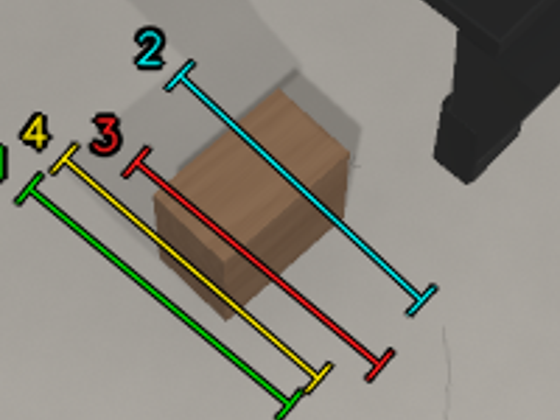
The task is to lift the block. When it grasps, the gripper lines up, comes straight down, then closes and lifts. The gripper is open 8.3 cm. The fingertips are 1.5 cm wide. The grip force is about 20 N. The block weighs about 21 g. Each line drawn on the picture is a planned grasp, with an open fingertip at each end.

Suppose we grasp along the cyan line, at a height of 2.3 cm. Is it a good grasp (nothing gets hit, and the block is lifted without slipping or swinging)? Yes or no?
Yes
